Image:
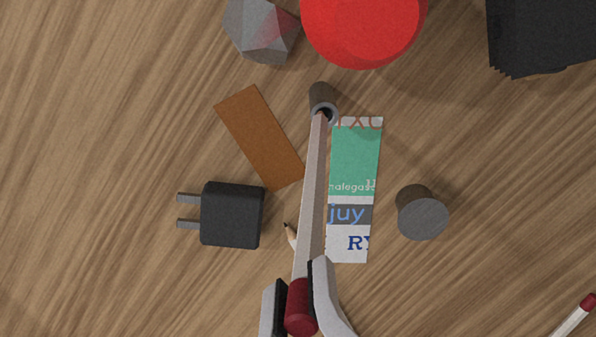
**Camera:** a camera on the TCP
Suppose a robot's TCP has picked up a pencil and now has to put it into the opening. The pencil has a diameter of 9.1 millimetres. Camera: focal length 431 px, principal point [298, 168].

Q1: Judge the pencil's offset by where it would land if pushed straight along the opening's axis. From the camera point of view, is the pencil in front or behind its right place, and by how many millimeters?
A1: In front, 4.8 mm

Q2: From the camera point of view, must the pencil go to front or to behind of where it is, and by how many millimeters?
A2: To behind, 4.8 mm

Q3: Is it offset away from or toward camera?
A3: Toward

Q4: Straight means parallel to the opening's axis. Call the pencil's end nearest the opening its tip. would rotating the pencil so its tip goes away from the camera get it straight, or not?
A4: yes

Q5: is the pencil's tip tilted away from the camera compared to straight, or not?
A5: no

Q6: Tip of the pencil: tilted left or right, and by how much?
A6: Right by 5.3°

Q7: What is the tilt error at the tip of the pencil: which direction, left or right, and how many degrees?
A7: Right, 5.3°

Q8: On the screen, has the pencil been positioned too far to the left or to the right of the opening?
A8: It has been positioned too far to the left.

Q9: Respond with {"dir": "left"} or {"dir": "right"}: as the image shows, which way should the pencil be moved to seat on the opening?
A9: {"dir": "right"}
